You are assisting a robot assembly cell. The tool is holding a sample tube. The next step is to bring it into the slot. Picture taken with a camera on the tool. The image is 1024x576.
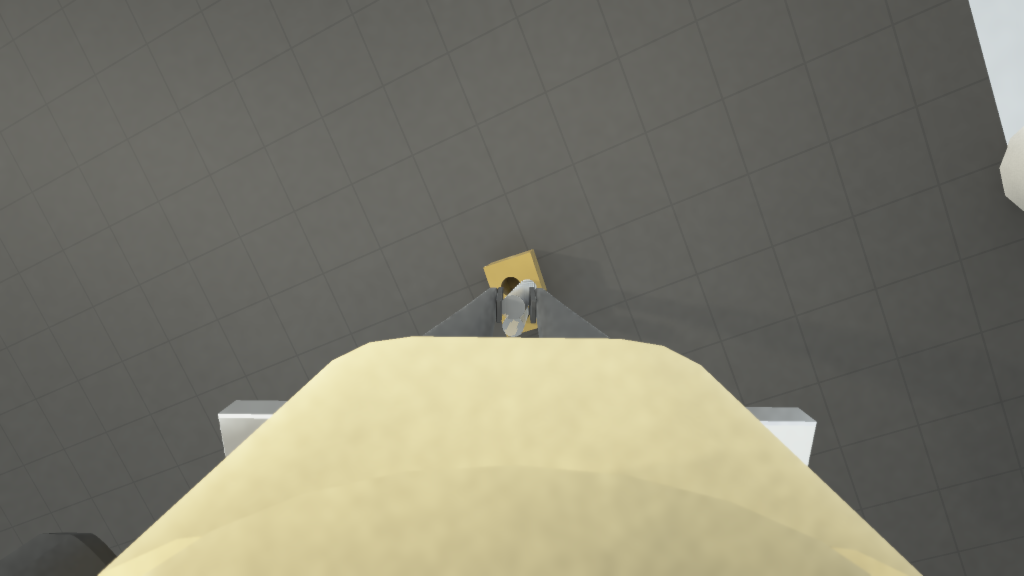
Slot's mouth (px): (511, 286)
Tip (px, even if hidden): (527, 288)
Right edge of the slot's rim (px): (521, 287)
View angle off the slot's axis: 11.3°
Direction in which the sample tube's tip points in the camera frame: [0.14, -0.13, 0.98]

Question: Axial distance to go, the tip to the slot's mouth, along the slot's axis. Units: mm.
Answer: Unclear when looking along the axis: about 0 to 12 mm. A look from the side would help.
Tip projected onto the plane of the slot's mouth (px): (527, 288)
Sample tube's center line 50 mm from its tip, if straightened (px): (518, 306)
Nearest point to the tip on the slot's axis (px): (510, 286)

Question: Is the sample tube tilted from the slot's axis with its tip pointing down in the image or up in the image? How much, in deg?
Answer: Down, 1.4°

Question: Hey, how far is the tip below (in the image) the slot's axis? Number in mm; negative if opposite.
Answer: 0.6

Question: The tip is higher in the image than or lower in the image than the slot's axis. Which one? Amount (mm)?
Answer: Lower, 0.6 mm
